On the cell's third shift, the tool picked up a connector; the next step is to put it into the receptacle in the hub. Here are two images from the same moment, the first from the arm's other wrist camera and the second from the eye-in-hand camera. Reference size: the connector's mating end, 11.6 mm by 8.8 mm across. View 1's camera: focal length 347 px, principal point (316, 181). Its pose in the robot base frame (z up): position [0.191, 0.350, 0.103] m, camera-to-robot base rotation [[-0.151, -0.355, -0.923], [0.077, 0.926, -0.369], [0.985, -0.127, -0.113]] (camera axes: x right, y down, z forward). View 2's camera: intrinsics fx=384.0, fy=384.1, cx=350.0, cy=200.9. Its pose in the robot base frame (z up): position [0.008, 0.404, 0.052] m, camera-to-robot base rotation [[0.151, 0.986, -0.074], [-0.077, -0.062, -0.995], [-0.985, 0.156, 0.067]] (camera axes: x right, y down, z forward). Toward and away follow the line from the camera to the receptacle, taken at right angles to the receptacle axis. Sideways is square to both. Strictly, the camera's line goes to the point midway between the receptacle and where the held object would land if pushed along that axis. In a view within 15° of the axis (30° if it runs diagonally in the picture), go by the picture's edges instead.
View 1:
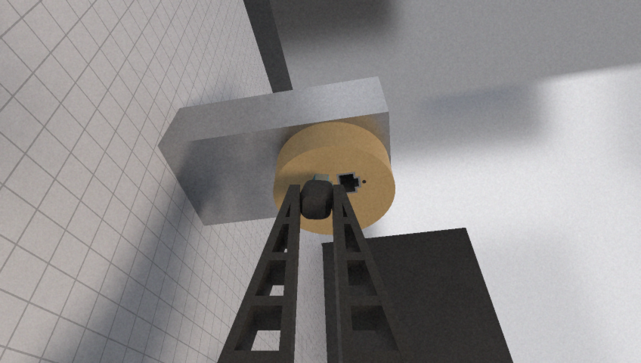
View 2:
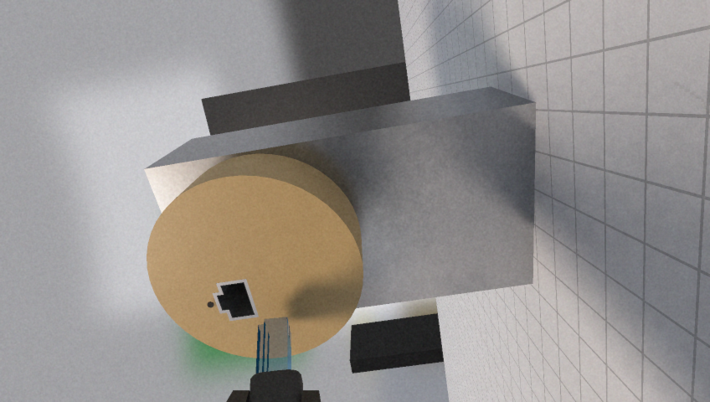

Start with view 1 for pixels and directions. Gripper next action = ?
Swing the connector's tail end 4° to the right and 26° away from the viewer, pivoting on its tip. Turn it 10° anticlockwise, as seen from its tail end. Move the connector 13 mm to the right and 6 mm away from the viewer. Then guide it straight in.
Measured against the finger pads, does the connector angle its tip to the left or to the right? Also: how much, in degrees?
Right, 6°
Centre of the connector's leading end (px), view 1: (321, 185)
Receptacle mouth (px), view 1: (347, 183)
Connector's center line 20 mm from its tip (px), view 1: (317, 198)
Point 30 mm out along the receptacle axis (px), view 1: (351, 228)
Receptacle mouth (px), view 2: (237, 300)
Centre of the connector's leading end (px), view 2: (278, 325)
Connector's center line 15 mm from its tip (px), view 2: (277, 378)
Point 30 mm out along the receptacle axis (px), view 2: (203, 380)
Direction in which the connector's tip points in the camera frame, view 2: [-0.11, -0.74, 0.66]
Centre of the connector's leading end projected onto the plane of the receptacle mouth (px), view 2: (281, 312)
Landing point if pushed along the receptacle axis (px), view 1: (321, 176)
